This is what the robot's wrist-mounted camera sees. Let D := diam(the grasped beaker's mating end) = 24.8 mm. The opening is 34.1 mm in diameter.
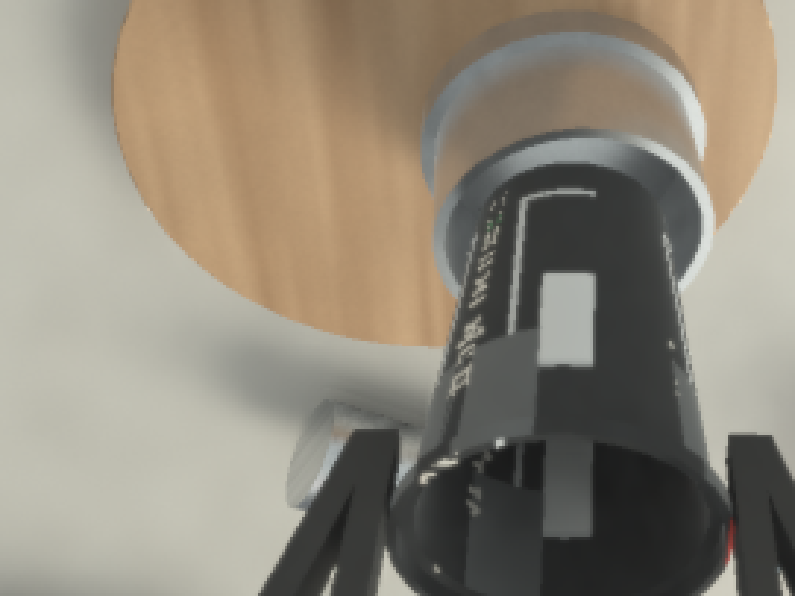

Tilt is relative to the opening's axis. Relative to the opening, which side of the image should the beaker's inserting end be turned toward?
Left
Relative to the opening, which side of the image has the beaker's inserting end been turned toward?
Right
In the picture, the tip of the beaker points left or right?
right
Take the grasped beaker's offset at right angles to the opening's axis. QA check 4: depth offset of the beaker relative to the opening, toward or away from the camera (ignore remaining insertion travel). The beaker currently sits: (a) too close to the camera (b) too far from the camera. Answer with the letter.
a
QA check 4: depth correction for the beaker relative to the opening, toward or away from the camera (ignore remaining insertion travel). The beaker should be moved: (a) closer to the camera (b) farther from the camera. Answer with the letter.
b
